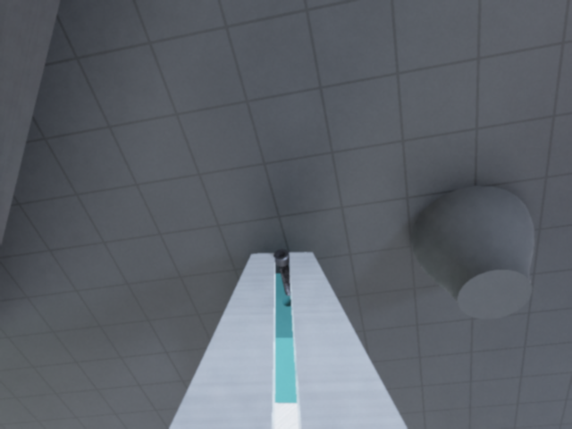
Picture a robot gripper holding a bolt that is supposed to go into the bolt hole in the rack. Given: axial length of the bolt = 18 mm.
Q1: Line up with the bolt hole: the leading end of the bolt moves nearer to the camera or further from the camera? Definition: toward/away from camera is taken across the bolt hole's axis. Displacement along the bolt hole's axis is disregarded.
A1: further

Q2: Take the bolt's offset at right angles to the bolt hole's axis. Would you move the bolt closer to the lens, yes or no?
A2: No

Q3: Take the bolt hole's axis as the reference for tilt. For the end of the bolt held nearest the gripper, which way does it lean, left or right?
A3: left

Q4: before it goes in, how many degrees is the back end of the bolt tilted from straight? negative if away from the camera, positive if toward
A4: +5°

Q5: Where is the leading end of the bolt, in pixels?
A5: [289, 292]

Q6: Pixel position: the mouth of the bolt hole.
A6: [288, 301]

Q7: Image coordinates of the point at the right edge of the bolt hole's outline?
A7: [294, 301]

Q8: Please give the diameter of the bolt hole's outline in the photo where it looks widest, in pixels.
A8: 12

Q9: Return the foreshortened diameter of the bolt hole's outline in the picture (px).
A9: 9

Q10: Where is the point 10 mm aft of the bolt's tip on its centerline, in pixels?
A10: [285, 272]

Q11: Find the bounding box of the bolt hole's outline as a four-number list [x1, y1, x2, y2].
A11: [282, 297, 294, 306]

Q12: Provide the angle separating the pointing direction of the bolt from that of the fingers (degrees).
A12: 65

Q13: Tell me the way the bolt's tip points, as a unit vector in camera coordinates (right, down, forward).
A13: [0.14, 0.73, 0.67]

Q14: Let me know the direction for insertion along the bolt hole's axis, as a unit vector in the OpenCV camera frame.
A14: [0.01, 0.79, 0.61]

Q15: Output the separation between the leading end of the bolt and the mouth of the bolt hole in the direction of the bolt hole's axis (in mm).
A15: 8

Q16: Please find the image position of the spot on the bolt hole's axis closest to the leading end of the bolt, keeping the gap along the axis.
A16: [288, 285]

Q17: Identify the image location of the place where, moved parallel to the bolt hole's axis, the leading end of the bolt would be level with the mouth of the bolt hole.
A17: [289, 309]

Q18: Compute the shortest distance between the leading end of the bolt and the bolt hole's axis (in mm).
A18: 3
